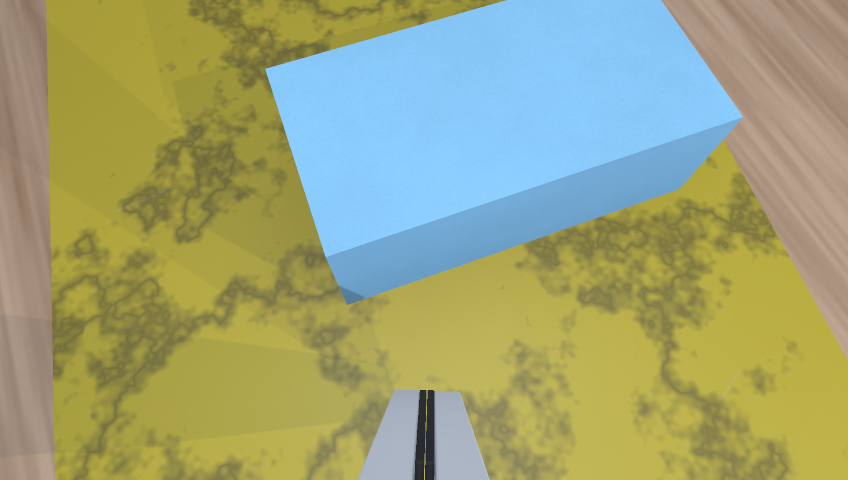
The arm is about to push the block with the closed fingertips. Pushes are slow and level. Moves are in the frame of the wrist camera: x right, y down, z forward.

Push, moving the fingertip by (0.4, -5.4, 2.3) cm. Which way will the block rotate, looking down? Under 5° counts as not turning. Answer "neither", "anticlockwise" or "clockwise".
clockwise

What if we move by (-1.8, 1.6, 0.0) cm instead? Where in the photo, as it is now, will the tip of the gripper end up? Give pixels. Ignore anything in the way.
(357, 475)
